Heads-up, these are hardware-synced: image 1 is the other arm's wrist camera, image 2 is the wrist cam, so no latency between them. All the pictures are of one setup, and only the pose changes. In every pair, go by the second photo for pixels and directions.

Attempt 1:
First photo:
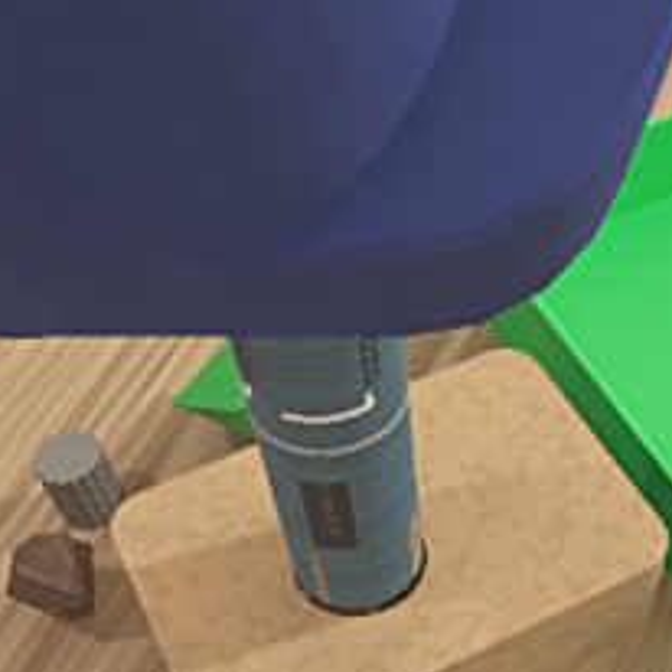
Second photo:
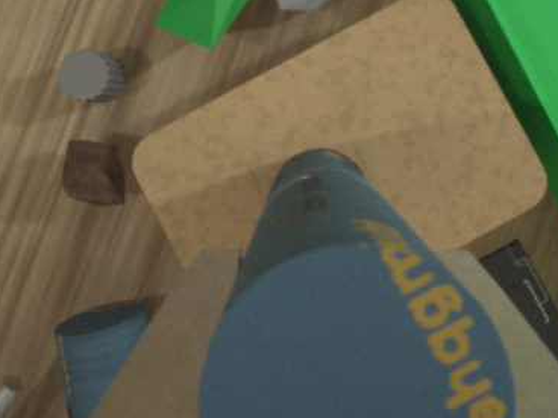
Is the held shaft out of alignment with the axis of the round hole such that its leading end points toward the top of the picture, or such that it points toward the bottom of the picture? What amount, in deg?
0 deg
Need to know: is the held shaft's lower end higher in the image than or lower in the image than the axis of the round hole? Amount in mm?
0 mm
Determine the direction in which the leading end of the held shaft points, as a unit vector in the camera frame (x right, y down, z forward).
[-0.01, 0.03, 1.00]
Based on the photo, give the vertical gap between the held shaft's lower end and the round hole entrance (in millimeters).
2 mm

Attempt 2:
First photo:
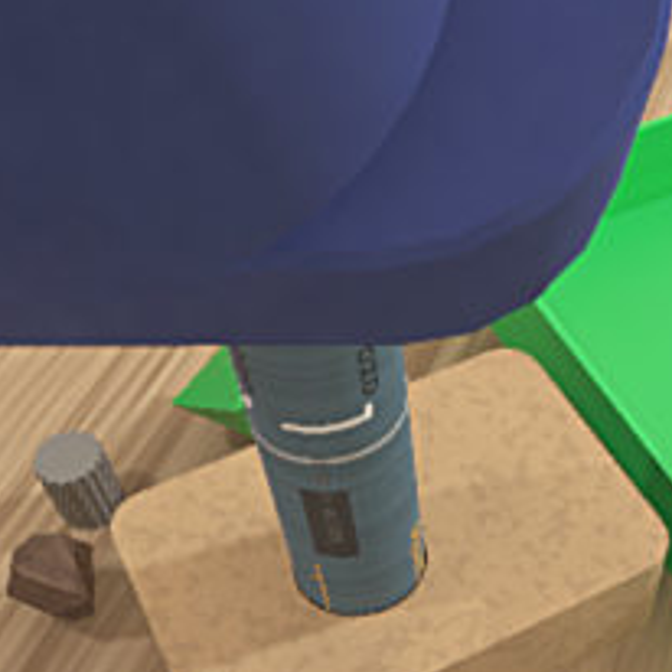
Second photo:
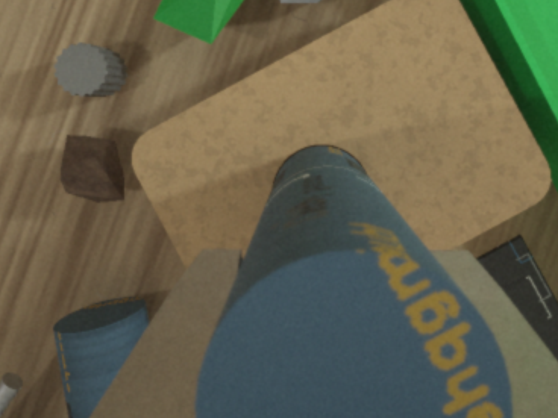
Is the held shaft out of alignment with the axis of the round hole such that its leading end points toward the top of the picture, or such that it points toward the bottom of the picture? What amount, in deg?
0 deg
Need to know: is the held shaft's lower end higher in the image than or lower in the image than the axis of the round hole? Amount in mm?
0 mm
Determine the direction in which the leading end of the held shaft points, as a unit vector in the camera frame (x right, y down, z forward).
[0.00, 0.01, 1.00]
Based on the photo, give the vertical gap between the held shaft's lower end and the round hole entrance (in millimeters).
0 mm

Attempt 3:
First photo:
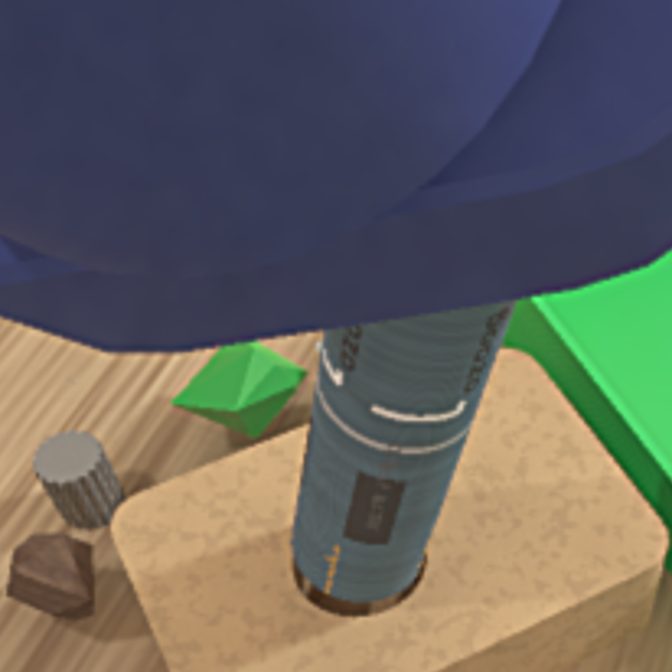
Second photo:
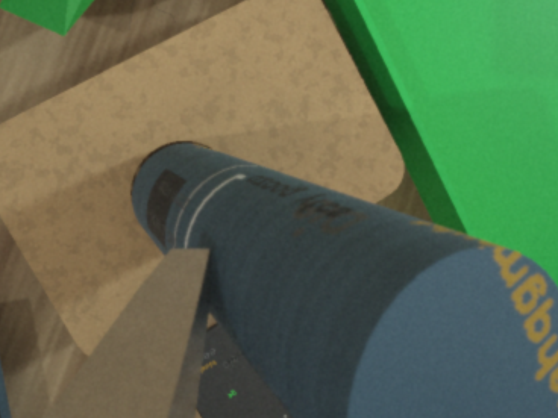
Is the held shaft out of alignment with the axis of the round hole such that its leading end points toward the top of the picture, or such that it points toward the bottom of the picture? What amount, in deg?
up, 1 deg
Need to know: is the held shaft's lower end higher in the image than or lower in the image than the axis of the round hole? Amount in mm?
0 mm
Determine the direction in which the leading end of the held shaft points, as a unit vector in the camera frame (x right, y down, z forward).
[-0.43, -0.01, 0.90]
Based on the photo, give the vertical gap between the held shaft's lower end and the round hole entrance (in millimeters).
6 mm

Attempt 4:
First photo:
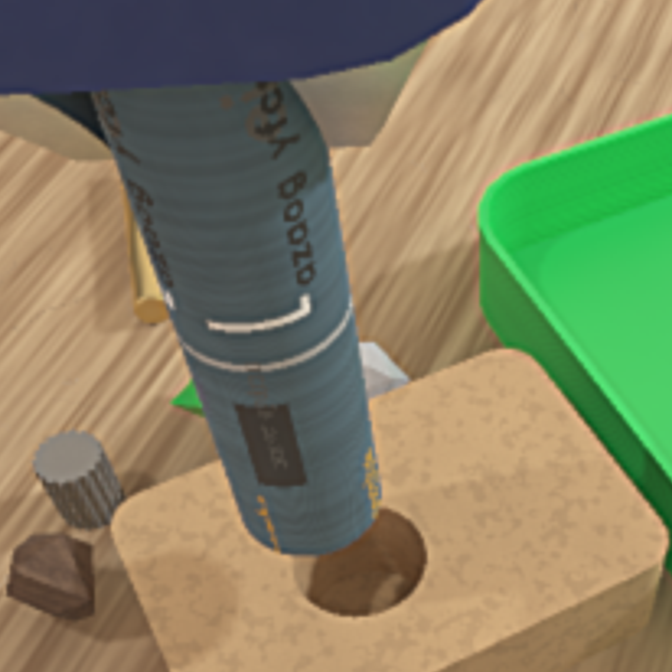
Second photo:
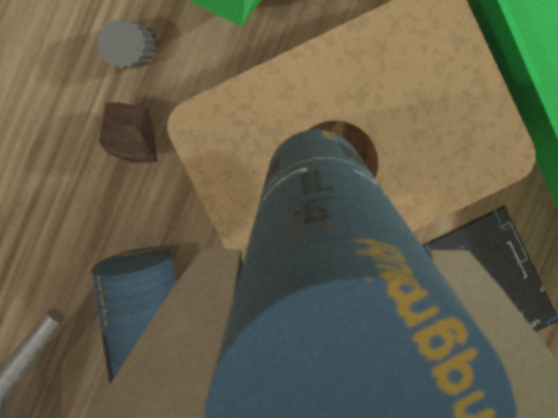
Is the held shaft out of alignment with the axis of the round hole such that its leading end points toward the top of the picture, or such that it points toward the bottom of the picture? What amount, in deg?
0 deg
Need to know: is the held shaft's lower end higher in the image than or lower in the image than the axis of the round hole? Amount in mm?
0 mm
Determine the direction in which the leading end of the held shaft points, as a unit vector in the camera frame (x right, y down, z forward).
[-0.02, -0.05, 1.00]
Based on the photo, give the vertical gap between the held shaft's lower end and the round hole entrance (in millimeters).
24 mm

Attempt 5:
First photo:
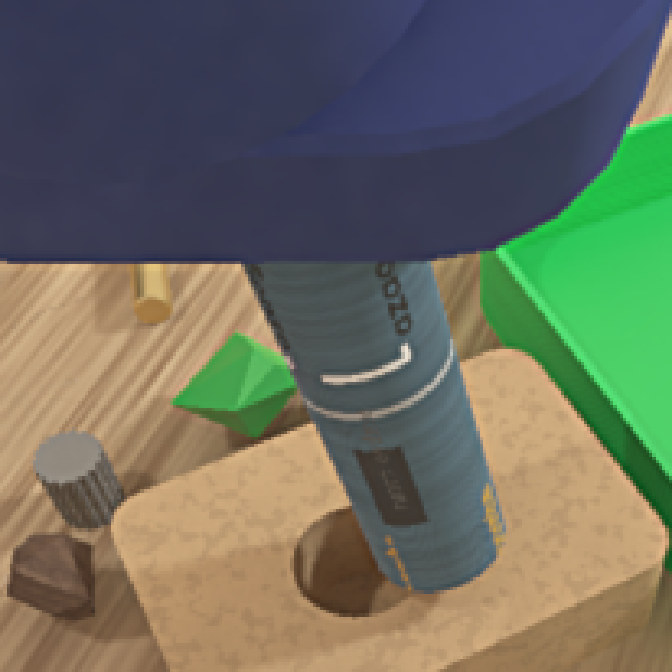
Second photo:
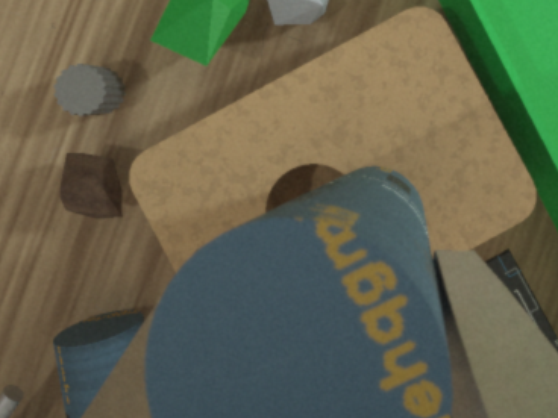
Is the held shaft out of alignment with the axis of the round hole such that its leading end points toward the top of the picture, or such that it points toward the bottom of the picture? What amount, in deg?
down, 4 deg
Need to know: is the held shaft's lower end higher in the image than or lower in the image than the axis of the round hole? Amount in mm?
higher, 1 mm
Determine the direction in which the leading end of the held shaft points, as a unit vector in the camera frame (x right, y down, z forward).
[0.18, 0.08, 0.98]
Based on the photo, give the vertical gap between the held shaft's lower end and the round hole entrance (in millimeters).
7 mm

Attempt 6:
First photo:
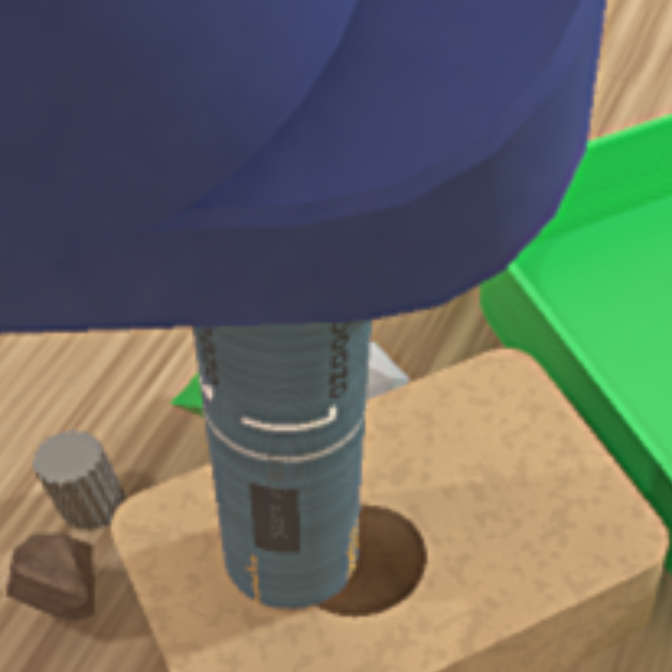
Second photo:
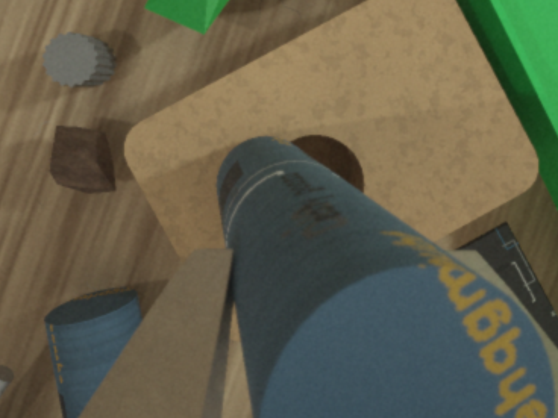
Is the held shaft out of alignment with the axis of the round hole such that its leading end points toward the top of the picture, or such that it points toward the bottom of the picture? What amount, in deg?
up, 1 deg
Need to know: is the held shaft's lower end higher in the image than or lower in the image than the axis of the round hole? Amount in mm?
0 mm
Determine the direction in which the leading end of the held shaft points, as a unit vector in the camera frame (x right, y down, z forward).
[-0.19, -0.03, 0.98]
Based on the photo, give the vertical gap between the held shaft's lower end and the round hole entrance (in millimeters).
2 mm
